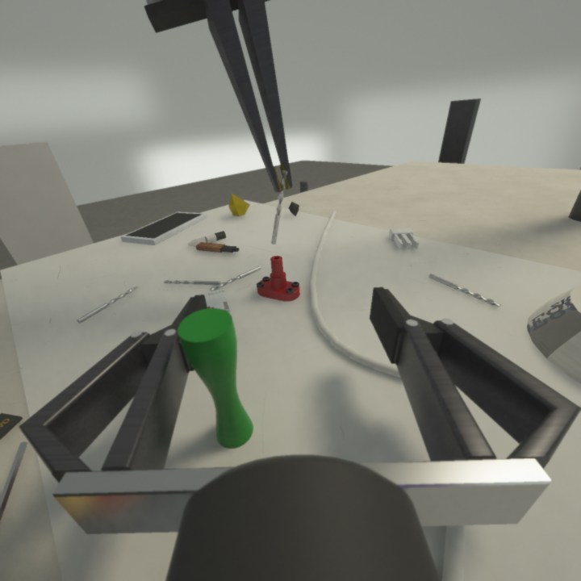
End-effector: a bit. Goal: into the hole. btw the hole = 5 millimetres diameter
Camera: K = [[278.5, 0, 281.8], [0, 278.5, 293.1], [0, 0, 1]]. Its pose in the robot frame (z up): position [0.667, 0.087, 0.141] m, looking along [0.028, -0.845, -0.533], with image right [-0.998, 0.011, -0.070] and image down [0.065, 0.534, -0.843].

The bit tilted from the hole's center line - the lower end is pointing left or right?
left
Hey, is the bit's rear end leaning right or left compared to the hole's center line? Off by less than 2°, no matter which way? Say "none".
right
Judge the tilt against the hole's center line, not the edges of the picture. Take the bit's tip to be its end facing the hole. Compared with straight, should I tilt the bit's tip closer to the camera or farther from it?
Closer to the camera.
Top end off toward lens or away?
toward
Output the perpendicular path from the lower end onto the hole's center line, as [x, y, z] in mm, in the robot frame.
[-1.5, 3.5, 0.0]
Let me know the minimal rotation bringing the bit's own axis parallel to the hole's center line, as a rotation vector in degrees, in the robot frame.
[13, 13, 0]
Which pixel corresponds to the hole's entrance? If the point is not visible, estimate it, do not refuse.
[276, 257]
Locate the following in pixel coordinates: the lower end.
[273, 243]
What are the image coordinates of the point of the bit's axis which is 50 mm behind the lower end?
[282, 184]
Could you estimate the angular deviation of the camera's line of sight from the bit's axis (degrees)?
55.4°
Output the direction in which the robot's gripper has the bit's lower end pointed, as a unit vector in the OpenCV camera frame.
[-0.15, 0.70, 0.70]
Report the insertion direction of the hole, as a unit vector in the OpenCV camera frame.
[0.07, 0.84, 0.53]
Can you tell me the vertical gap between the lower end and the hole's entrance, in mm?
12 mm
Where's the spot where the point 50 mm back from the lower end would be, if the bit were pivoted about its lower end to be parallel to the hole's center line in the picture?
[267, 179]
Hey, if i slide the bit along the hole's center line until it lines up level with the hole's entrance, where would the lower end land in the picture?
[274, 256]
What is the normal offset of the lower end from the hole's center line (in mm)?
4 mm
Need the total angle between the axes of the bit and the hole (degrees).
18.0°
